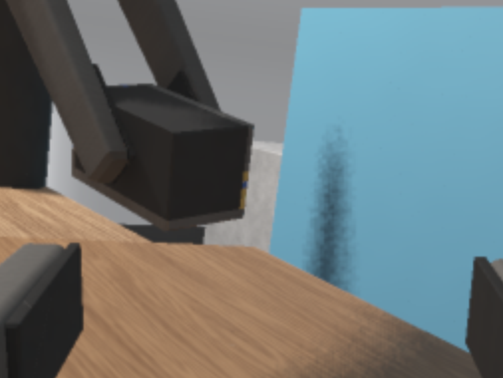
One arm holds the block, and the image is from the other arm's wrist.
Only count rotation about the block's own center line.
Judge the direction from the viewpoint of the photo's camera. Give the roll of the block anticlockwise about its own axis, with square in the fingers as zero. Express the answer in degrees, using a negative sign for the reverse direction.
5
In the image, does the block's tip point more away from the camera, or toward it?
toward
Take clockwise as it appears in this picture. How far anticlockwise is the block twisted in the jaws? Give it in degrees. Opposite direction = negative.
5
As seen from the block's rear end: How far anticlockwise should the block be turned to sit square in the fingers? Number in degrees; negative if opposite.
5
